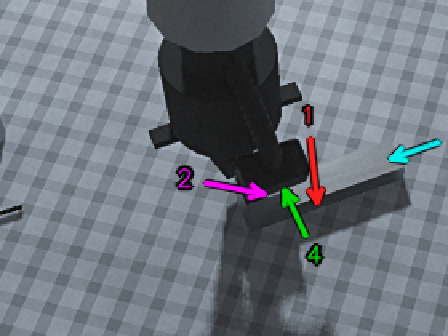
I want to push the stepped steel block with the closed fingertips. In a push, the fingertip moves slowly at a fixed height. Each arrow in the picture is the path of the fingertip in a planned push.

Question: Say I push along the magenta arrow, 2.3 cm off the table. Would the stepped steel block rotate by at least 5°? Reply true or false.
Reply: true

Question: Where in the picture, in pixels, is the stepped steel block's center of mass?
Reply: [304, 186]

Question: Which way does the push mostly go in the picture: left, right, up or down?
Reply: right

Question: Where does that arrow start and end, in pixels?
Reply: From [206, 183] to [263, 193]
